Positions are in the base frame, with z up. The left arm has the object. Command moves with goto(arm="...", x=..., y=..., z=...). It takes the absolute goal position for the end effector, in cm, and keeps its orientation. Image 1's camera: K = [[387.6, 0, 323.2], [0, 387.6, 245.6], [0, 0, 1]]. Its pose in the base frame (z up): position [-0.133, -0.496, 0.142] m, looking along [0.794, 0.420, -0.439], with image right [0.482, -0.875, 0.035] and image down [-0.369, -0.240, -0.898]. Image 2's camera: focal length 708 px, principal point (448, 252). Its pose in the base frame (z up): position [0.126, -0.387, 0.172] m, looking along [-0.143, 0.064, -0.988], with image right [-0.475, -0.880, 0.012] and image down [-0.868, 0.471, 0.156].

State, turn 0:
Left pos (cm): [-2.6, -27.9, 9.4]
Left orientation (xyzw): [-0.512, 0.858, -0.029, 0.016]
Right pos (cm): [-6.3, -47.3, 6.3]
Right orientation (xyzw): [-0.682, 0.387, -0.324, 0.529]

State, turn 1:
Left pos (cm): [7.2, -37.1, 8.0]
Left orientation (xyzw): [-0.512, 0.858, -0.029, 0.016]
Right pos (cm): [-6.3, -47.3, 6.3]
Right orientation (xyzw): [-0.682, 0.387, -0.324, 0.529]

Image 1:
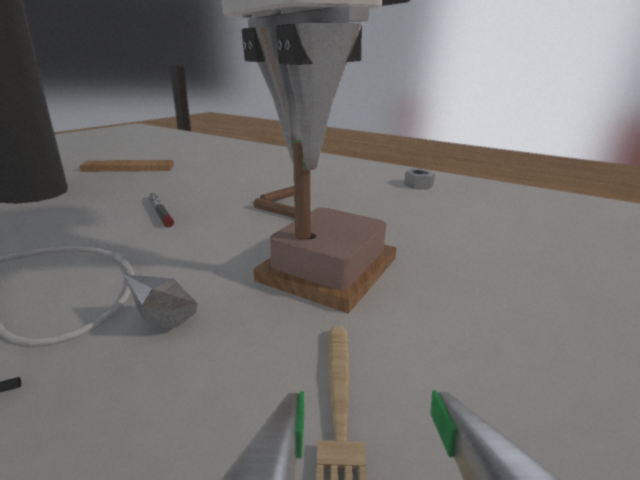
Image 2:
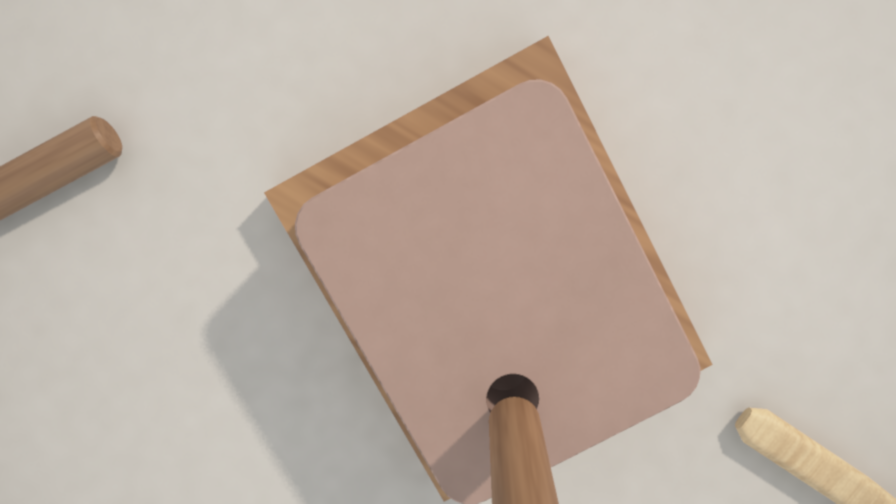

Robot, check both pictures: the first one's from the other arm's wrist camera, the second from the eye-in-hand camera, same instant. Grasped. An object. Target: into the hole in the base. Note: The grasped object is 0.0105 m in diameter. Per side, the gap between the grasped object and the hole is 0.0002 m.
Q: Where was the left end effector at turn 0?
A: [-2.6, -27.9, 9.4]
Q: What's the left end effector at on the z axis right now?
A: 8.0 cm
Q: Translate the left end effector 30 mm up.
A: goto(arm="left", x=7.2, y=-37.1, z=11.0)
